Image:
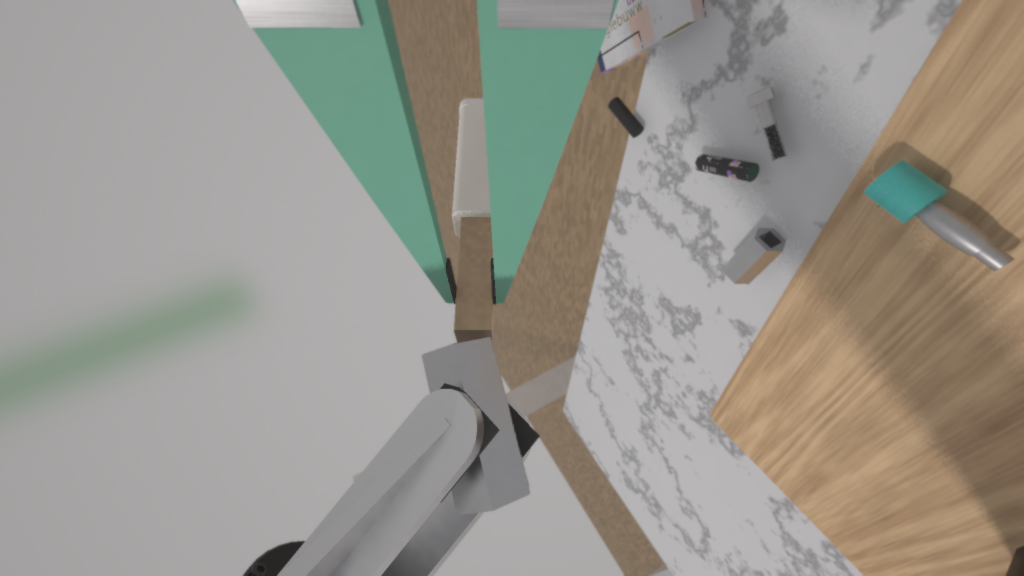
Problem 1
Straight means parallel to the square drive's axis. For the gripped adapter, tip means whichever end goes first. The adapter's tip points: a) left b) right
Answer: a

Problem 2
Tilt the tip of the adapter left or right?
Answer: Right

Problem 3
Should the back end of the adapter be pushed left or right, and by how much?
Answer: Left, 16°

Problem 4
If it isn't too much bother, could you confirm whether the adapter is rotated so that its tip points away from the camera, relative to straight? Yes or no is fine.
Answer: No

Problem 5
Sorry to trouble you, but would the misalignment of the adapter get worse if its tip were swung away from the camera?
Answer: No

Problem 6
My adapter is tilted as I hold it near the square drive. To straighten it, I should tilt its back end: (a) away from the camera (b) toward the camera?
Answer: b

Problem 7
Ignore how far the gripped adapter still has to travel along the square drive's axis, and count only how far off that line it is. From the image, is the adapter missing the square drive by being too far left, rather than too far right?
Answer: Yes

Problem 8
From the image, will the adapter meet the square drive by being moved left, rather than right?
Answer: No

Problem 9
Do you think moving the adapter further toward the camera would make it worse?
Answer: Yes

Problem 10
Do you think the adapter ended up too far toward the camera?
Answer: Yes
